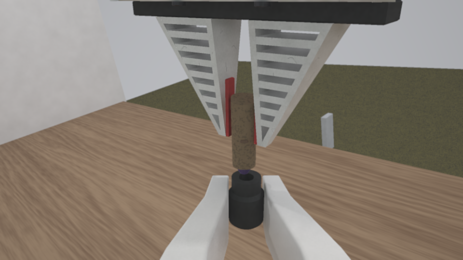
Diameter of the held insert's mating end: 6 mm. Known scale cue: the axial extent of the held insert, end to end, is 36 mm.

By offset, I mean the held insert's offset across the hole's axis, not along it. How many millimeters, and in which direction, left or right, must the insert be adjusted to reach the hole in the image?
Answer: 1 mm, right

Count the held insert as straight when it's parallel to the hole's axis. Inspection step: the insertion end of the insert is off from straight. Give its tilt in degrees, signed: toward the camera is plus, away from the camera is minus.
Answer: -6.1°

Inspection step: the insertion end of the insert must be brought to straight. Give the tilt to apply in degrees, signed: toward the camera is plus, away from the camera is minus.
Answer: 6.1°

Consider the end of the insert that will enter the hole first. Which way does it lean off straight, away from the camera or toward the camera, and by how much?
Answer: Away from the camera, 6.1°
